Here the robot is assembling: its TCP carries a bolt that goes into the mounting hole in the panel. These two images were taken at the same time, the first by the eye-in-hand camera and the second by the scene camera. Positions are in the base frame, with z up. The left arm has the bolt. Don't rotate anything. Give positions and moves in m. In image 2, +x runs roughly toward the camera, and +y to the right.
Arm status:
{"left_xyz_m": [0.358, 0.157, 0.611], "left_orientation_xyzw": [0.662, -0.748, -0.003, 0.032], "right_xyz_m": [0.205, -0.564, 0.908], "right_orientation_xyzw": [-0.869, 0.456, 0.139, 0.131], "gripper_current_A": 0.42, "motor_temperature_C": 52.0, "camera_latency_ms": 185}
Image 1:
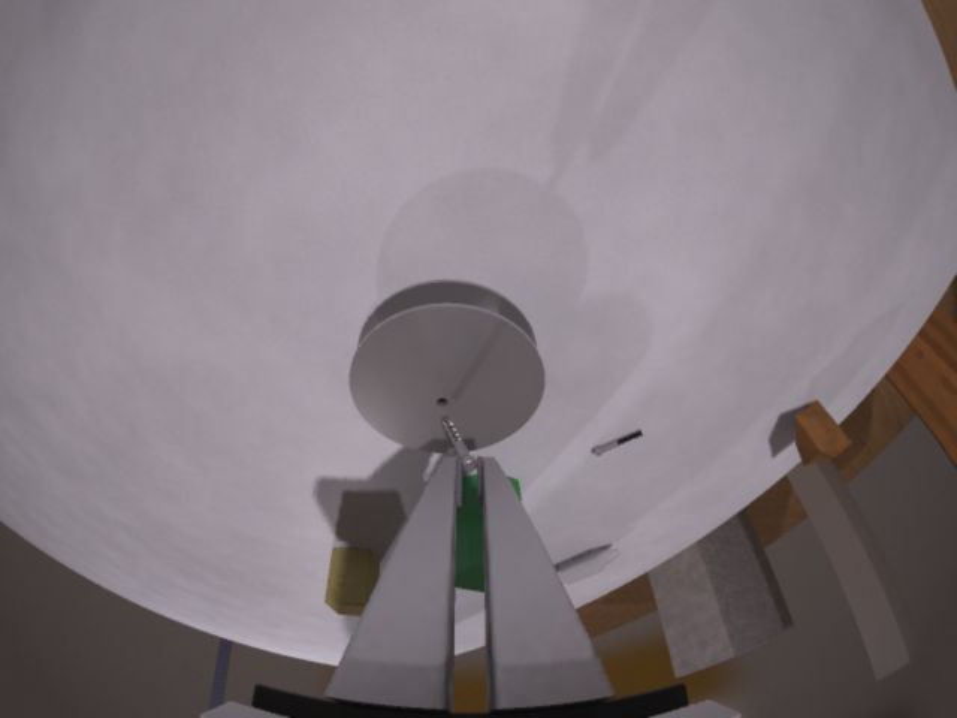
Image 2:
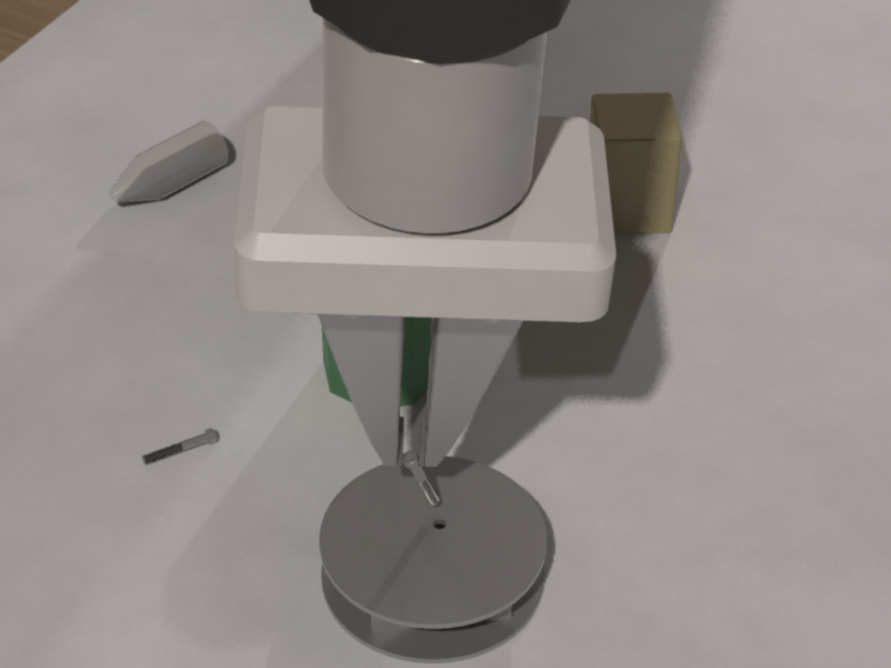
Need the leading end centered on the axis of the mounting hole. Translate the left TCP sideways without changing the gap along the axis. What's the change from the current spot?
[0.006, 0.001, 0.000]
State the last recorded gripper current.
0.42 A
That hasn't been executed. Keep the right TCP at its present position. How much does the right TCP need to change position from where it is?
[0.000, 0.000, 0.000]
